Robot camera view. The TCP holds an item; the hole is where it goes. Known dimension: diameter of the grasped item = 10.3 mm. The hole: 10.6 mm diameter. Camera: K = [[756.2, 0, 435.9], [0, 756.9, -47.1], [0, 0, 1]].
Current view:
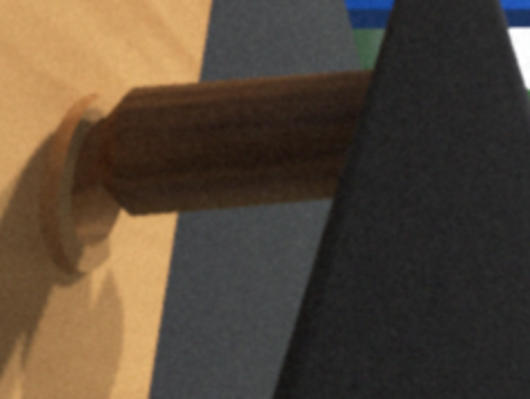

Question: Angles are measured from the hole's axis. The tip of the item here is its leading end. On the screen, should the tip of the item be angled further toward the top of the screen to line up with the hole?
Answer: Yes
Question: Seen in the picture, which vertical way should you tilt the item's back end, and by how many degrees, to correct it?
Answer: Down, 5°
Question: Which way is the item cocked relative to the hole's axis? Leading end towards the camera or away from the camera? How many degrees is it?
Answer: towards, 5 degrees
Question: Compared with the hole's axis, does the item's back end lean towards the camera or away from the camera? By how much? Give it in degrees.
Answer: away, 5 degrees
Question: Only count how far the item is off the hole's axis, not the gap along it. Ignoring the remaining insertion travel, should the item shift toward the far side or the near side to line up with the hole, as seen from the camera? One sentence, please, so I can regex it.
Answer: It should shift toward the far side.
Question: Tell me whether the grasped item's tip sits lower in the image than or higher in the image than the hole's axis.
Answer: higher
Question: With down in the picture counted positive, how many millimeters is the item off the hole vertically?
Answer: -2.2 mm
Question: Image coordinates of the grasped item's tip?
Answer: [112, 152]
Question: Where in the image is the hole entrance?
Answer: [102, 180]
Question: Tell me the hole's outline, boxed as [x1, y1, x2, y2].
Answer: [71, 117, 128, 247]
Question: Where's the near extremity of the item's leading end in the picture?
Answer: [98, 151]
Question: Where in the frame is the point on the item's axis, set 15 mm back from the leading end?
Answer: [298, 137]
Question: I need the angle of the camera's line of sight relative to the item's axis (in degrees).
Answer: 71 degrees
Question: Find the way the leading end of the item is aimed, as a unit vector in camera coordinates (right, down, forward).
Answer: [-0.99, 0.06, -0.08]
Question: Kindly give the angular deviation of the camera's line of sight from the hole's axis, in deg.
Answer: 66 degrees
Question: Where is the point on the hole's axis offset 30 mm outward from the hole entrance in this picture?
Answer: [455, 181]
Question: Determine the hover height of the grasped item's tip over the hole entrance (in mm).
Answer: 2.0 mm
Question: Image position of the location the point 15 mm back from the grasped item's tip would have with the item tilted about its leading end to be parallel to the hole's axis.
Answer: [296, 152]
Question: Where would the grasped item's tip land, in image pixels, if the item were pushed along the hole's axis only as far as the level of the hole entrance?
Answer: [87, 152]
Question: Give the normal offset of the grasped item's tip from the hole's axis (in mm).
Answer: 3.9 mm
